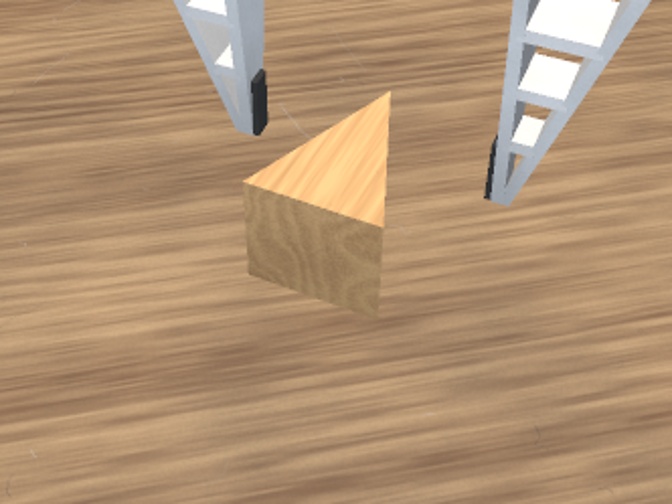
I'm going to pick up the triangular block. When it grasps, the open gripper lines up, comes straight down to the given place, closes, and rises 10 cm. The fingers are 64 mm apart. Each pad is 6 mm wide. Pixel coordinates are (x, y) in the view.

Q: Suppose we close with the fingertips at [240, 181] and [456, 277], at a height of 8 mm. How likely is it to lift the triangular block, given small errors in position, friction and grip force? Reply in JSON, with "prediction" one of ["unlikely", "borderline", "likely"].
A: {"prediction": "likely"}
